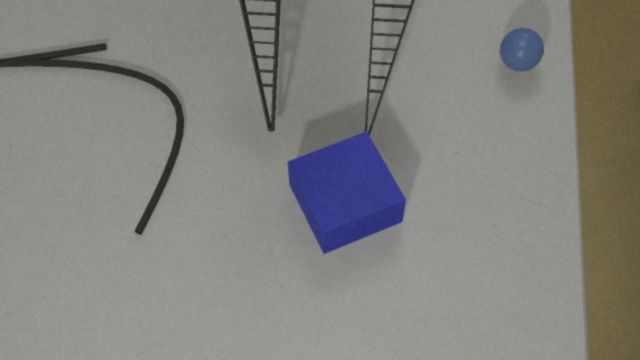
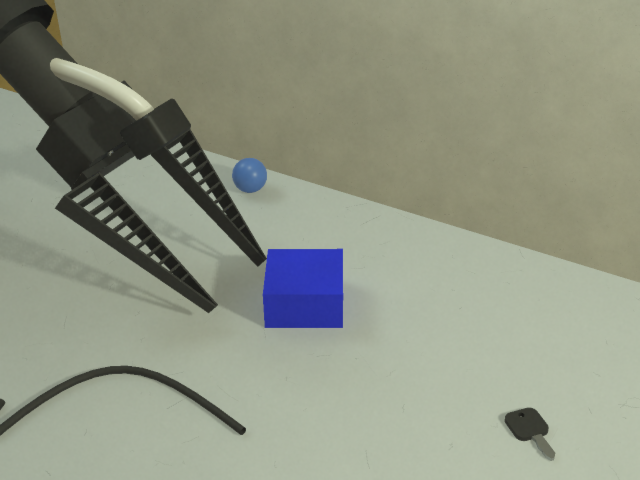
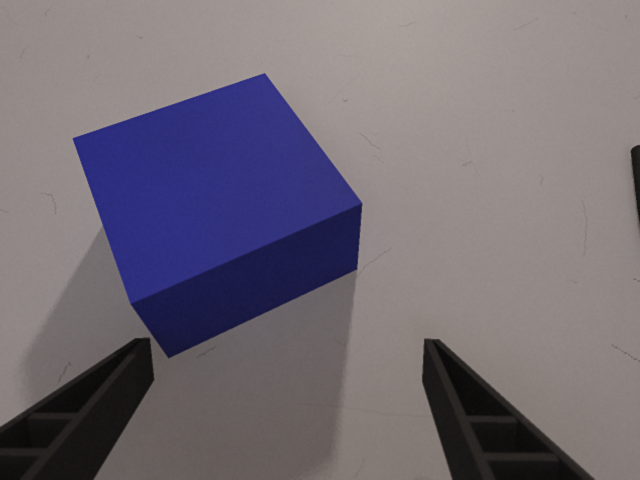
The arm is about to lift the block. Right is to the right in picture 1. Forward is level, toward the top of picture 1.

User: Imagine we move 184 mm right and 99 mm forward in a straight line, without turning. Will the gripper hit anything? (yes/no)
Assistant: yes
